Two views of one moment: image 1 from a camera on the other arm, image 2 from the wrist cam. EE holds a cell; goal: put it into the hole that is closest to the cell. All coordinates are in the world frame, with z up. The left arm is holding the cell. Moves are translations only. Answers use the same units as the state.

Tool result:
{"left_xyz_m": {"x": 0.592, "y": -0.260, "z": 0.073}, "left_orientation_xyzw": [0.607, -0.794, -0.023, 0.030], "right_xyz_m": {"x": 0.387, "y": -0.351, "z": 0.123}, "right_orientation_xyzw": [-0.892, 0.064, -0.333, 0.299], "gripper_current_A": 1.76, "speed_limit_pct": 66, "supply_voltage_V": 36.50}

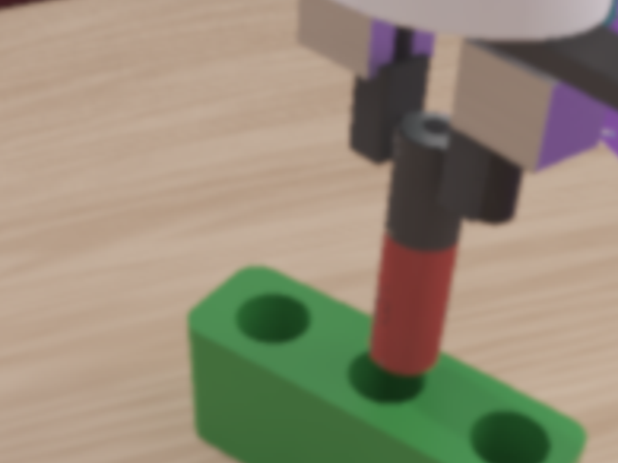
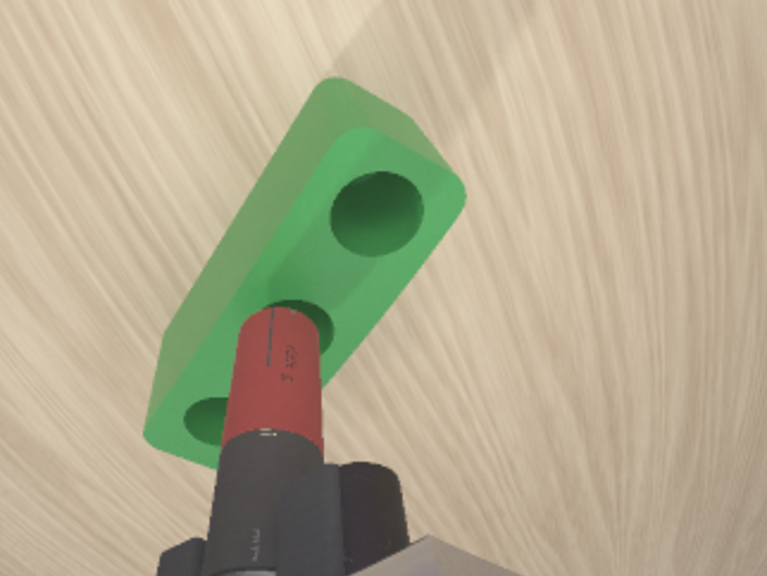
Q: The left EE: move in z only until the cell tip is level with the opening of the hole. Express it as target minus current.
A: {"x": 0.000, "y": 0.000, "z": -0.006}
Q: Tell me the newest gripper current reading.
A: 1.76 A
